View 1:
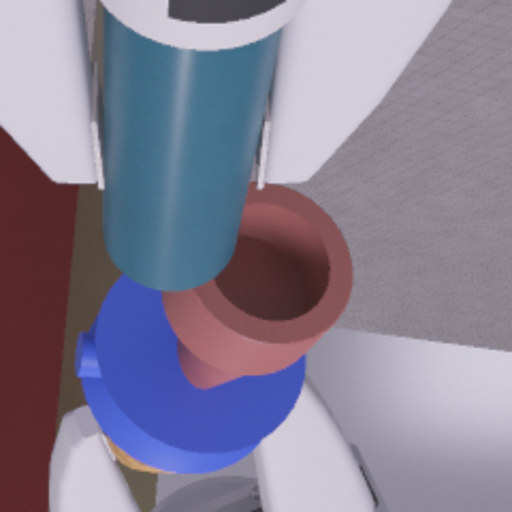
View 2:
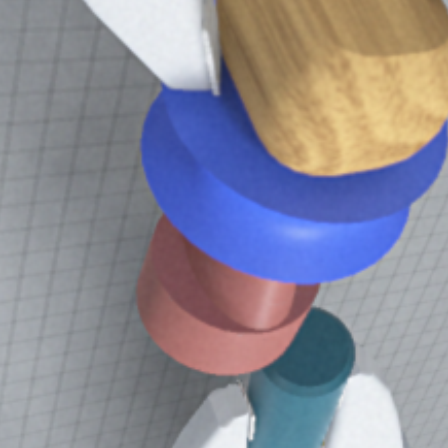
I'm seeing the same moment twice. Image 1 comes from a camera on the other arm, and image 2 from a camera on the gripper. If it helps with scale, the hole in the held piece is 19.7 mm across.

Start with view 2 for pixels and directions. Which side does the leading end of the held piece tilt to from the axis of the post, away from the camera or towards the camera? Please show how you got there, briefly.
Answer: If it were straight, the held piece would be seen about 25° from end-on
It's seen about 33° from end-on
Its back end leans 33 - 25 = 8° away from the camera, so its leading end points towards the camera
Answer: towards
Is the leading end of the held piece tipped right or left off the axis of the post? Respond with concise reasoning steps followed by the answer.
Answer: Leading end at (218, 301)
50 mm back along its center line: (303, 114)
If it were straight, that would be at (241, 137)
The difference has a component of 53.7 px right
At about 7.58 px/mm, that's 53.7 / 7.58 = 7.1 mm
Its back end leans asin(7.1 / 50) = 8° that way, so its leading end points left
Answer: left
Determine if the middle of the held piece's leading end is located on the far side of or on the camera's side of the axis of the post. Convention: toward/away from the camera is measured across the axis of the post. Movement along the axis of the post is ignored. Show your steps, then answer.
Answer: View 2: leading end at (218, 301), post at (307, 347)
View 1: leading end at (269, 261), post at (169, 235)
Let g be the gap along the axis, d the offset away from view 2's camera, and s the offset to the right in view 2
s ≈ -16.9 mm
In view 2 it looks 2.8 mm out along the axis: 0.41 g + 0.91 d + 0.08 s = 2.8
In view 1 it looks 2.2 mm out along the axis: 0.47 g - 0.7 d + 0.54 s = 2.2
Solving: g = 18.5 mm, d = -3.8 mm
Answer: camera's side
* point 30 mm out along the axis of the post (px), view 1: (159, 324)
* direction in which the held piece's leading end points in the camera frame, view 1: [0.26, -0.33, -0.91]
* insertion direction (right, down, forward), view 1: [0.07, -0.37, -0.92]
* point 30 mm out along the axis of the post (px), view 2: (331, 273)
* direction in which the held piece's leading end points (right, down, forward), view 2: [-0.33, 0.54, 0.77]
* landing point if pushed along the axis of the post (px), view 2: (212, 345)
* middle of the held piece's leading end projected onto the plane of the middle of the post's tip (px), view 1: (286, 201)
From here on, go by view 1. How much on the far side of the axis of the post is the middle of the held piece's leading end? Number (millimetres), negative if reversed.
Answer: 8.8
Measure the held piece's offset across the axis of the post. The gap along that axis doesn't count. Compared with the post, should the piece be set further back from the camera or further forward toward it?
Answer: Further forward
